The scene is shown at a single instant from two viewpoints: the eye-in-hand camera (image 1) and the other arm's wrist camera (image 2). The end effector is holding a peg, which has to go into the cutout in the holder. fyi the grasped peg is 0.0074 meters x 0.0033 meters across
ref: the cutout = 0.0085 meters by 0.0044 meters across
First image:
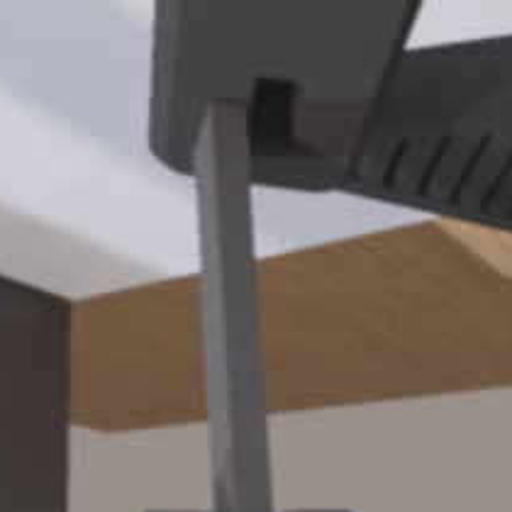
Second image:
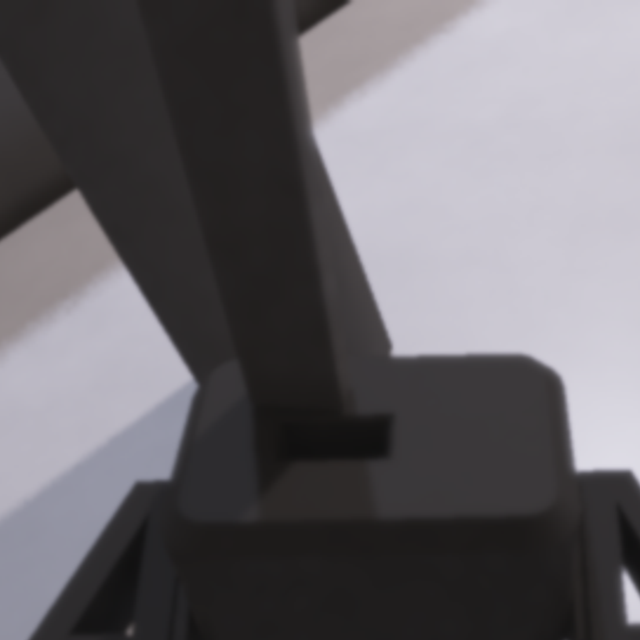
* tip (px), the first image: [218, 131]
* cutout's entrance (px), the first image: [275, 115]
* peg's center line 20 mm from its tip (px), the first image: [230, 319]
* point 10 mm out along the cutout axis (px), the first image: [274, 207]
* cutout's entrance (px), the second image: [333, 437]
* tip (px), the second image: [301, 391]
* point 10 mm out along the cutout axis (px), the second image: [314, 326]
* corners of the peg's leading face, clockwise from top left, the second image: [260, 374], [351, 380], [343, 409], [250, 403]
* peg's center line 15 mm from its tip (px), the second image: [265, 225]
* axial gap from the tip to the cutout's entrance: 0.3 mm
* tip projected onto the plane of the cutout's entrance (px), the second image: [302, 395]
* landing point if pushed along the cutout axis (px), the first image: [218, 128]
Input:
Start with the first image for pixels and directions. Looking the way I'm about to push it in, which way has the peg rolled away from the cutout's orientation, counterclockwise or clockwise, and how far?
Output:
Clockwise, 7°.
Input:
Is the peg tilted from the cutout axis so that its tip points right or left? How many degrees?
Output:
4° left
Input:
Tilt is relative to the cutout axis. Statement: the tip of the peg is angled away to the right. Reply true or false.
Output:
false
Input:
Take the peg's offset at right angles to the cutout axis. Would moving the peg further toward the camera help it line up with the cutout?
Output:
Yes
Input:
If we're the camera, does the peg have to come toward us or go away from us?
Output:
toward us
